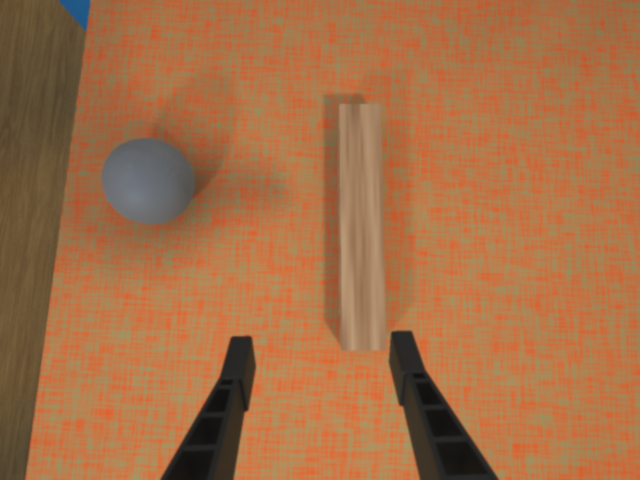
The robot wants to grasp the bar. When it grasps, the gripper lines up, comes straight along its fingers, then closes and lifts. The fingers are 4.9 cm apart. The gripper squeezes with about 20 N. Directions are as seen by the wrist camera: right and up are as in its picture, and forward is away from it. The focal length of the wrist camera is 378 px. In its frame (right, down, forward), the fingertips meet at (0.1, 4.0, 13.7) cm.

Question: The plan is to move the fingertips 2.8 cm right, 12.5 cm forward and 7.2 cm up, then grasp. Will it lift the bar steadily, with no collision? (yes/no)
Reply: yes

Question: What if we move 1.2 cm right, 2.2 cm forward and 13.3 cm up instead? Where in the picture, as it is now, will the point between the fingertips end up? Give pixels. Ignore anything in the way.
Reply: (351, 18)
